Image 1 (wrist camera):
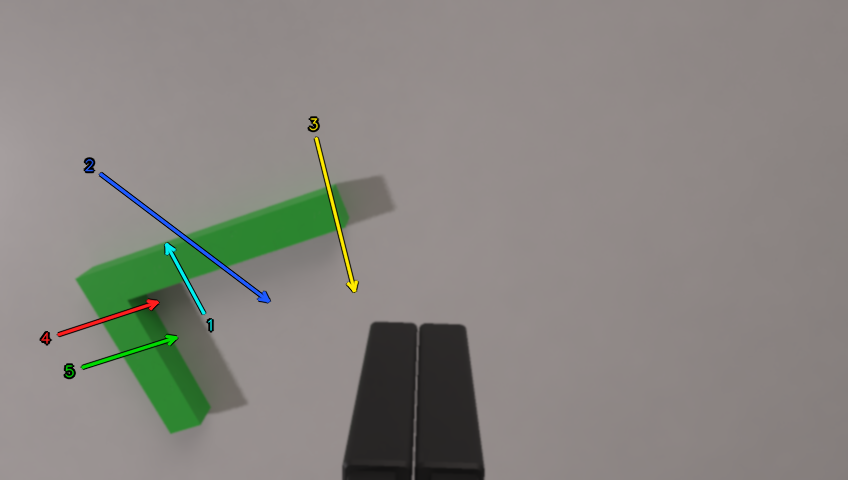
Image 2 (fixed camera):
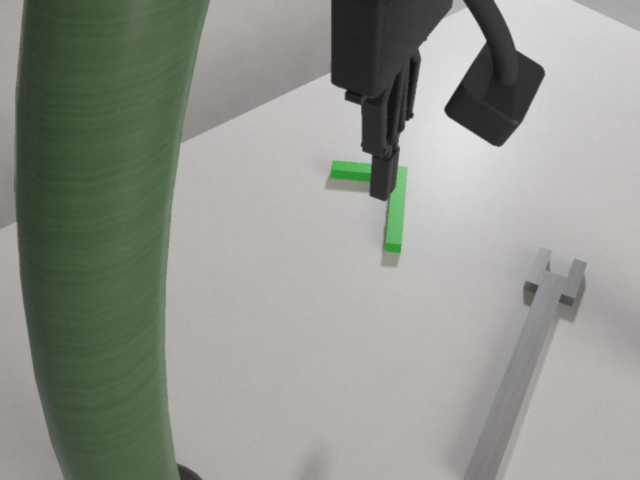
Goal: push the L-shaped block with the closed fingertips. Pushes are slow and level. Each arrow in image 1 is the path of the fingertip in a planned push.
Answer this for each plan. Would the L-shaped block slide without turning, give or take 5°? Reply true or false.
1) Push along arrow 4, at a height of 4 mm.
true
